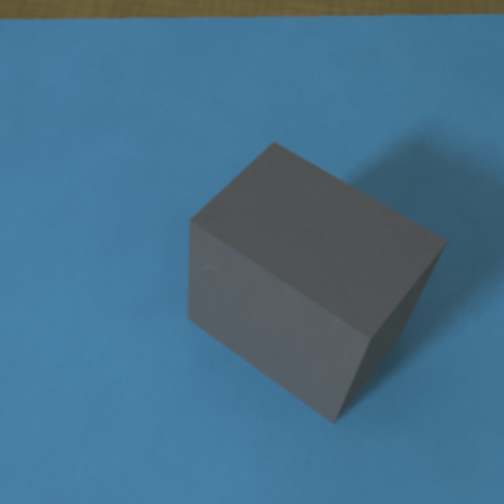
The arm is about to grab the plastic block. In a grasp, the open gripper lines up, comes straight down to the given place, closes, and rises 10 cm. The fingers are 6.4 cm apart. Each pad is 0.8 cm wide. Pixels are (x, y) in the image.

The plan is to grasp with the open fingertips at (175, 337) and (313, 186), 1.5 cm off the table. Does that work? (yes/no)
yes
